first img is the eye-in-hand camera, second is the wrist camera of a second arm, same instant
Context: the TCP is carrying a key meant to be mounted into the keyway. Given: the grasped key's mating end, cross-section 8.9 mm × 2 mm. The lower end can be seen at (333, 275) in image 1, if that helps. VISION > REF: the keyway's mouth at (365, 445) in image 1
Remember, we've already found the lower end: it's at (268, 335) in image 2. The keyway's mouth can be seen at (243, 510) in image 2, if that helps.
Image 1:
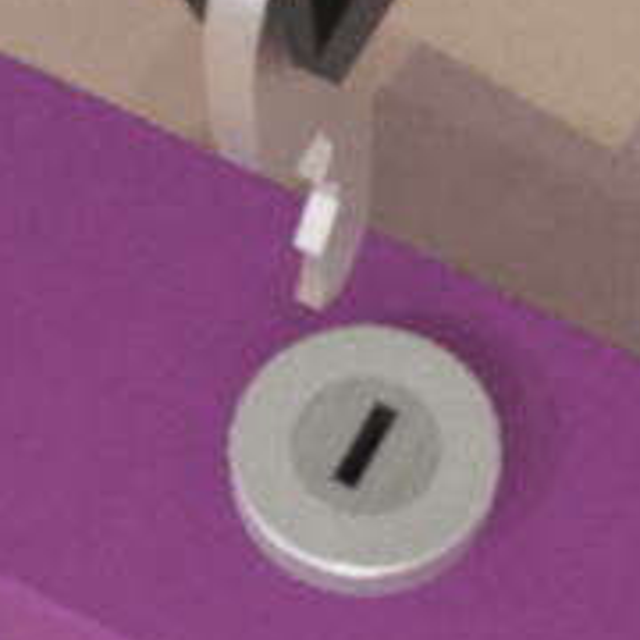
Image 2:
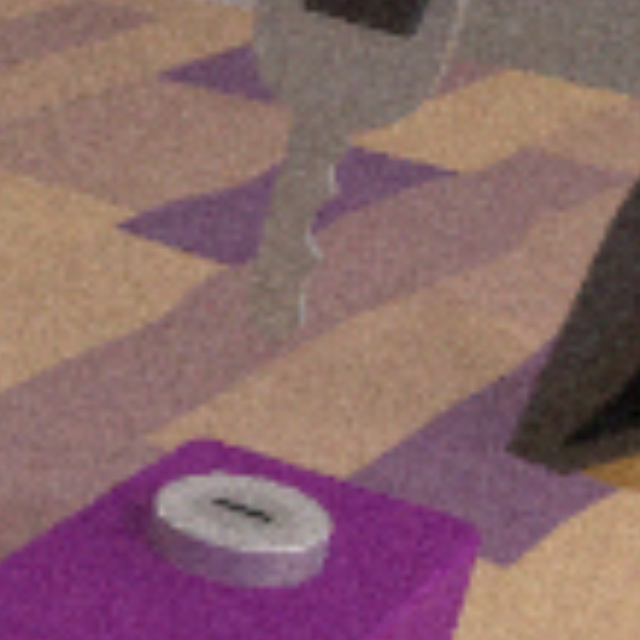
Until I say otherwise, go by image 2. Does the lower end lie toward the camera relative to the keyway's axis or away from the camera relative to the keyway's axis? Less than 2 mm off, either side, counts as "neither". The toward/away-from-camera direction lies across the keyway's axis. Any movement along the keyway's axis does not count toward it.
Toward
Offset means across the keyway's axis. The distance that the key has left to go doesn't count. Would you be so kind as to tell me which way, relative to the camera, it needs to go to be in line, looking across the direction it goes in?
Away from the camera
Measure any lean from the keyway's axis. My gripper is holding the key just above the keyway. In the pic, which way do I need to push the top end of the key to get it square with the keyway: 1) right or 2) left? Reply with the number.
2
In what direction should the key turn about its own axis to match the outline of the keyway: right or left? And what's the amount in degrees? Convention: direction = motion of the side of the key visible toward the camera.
2 degrees left
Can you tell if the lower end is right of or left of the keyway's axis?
Left
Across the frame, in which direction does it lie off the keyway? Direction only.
left
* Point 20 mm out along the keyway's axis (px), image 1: (371, 345)
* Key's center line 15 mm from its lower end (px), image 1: (333, 181)
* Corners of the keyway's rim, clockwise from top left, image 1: (376, 400), (401, 412), (355, 491), (330, 479)
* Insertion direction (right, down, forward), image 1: [-0.02, 0.27, 0.96]
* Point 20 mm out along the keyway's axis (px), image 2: (269, 383)
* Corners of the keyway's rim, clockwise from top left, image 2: (211, 503), (219, 497), (276, 517), (268, 522)
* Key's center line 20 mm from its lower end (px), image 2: (307, 192)
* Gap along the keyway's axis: 28 mm
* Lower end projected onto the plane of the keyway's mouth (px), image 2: (232, 518)
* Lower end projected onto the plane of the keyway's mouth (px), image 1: (330, 427)
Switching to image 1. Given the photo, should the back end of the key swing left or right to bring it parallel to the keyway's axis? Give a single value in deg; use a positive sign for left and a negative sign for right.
0
